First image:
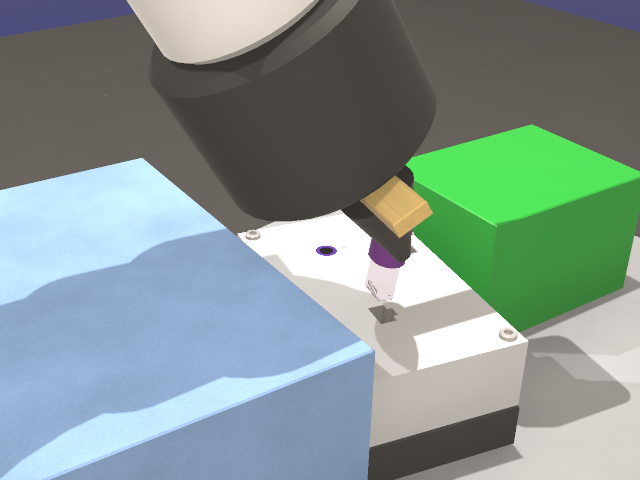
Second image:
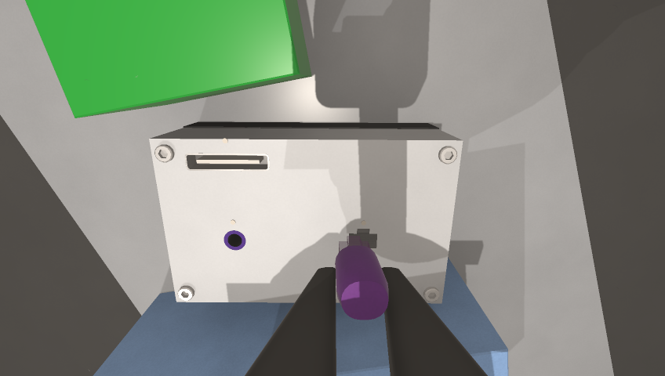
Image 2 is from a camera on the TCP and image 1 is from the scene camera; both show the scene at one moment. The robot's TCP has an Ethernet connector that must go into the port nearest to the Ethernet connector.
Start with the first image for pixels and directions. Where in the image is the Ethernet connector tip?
(378, 293)

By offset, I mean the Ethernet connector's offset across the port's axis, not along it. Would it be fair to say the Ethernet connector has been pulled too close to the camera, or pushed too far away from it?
pushed

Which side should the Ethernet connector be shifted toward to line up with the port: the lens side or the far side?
the lens side

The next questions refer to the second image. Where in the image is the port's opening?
(362, 241)

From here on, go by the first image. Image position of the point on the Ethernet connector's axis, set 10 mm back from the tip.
(383, 270)

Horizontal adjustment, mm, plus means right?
2 mm

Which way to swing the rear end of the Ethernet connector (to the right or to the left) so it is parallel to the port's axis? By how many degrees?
left, 8°

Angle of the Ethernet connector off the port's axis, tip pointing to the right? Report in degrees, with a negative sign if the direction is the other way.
-8

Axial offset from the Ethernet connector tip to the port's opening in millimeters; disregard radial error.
7 mm

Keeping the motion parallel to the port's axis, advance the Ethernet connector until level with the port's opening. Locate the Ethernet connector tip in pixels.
(377, 308)

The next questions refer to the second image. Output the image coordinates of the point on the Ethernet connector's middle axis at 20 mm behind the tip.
(357, 268)

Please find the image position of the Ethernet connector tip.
(353, 248)

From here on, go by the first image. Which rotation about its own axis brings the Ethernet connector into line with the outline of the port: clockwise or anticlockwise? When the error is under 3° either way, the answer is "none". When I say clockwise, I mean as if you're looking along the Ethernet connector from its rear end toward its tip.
none

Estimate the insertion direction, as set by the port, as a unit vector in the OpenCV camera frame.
[-0.02, 0.87, 0.49]

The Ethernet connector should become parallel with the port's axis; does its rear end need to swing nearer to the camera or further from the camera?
nearer

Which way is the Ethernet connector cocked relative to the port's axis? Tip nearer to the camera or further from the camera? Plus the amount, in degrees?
nearer, 4°

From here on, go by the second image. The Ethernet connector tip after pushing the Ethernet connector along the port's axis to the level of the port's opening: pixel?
(352, 240)

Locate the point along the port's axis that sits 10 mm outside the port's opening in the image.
(365, 252)

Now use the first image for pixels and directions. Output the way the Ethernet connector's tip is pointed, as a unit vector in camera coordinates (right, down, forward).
[-0.17, 0.88, 0.44]

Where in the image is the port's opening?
(382, 314)
